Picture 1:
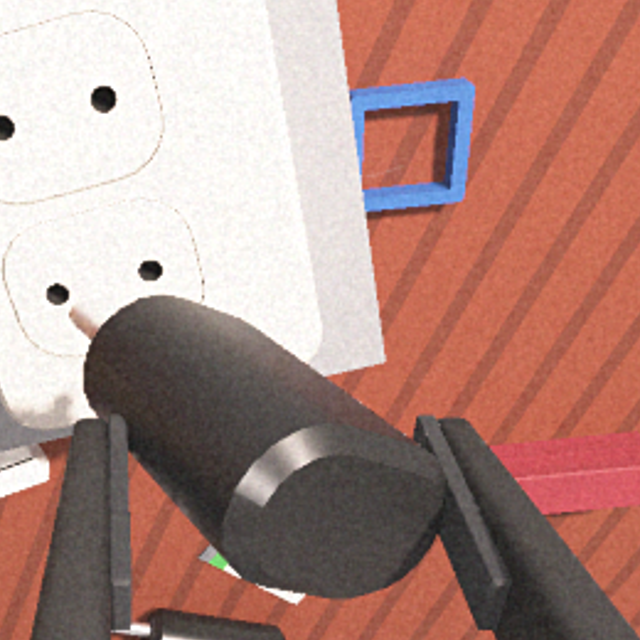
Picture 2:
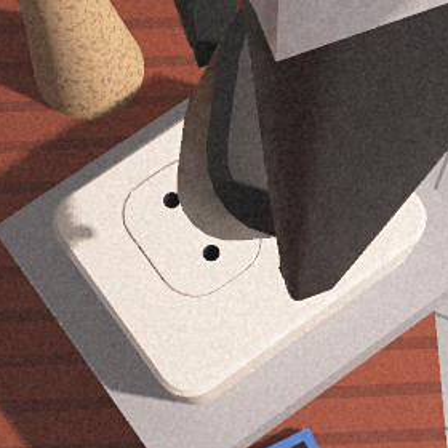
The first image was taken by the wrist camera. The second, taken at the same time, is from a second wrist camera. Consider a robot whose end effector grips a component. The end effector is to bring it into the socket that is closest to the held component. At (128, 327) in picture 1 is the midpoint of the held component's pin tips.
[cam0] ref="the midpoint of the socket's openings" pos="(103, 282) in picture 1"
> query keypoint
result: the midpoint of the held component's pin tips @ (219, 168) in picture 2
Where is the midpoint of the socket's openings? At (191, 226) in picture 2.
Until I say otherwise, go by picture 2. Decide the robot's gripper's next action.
Tilt the component's back end 9° left and 22° away from the camera, pivoting on its tip. Twist it 43° counterclockwise, as seen from its back end. Move the component 9.6 mm left and 2.1 mm away from the camera. Then slide it straight in.
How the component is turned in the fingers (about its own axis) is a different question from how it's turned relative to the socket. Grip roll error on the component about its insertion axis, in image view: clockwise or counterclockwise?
clockwise
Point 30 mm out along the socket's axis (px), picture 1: (105, 360)
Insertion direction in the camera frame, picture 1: [-0.01, -0.57, 0.82]
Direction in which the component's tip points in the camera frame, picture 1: [-0.39, -0.45, 0.80]
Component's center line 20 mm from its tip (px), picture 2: (236, 156)
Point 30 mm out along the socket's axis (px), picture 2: (178, 177)
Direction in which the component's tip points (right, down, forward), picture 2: [-0.22, -0.18, 0.96]
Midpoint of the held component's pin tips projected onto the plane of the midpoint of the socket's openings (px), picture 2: (226, 227)
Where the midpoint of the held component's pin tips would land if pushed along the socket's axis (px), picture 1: (123, 239)
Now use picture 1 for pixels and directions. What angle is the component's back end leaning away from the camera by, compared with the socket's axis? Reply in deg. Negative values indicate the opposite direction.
-4
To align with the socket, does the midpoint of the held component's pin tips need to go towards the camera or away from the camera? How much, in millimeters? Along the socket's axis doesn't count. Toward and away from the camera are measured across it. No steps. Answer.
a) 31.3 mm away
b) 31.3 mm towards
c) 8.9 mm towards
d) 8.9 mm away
d
